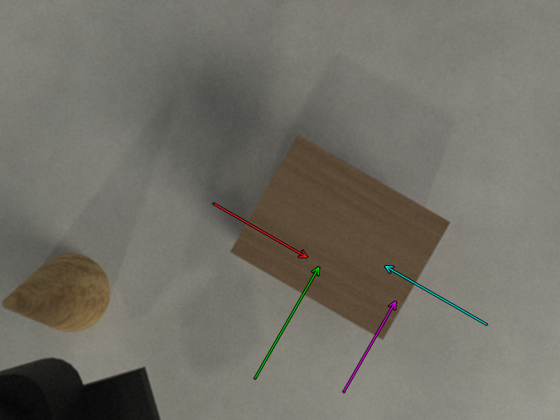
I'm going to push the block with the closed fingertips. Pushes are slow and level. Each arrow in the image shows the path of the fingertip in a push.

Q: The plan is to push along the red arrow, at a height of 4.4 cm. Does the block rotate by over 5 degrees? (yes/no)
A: yes
